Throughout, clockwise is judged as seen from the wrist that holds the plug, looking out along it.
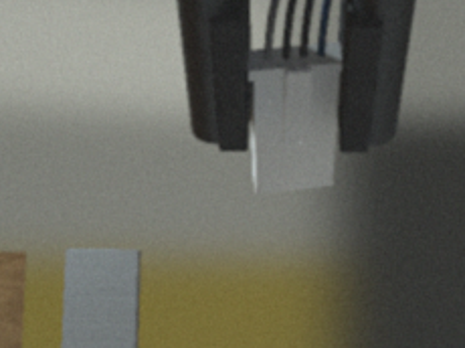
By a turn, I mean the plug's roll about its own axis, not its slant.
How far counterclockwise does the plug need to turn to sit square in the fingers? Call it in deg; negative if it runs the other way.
-10
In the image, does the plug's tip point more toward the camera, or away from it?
Away
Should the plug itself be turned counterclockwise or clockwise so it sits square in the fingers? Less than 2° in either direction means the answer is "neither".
Clockwise
